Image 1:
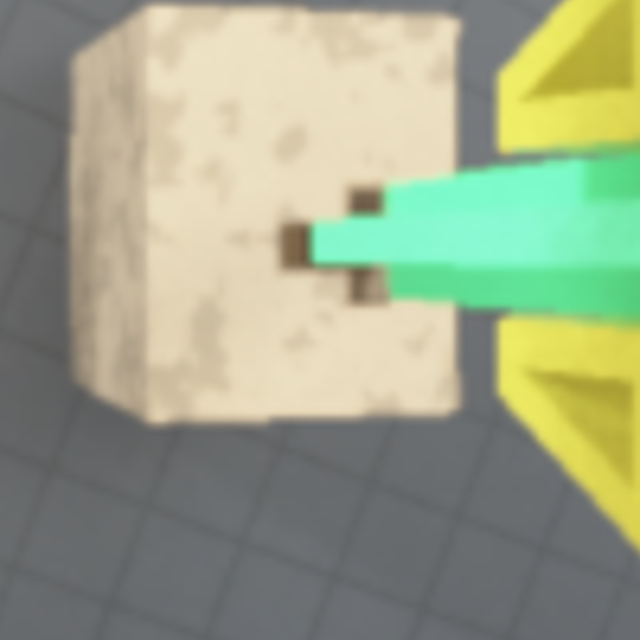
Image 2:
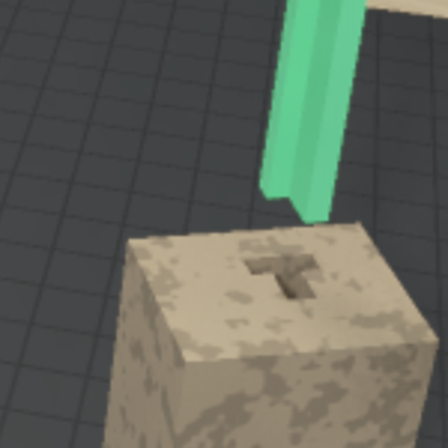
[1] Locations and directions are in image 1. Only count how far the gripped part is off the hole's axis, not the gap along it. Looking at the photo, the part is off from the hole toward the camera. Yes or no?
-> Yes
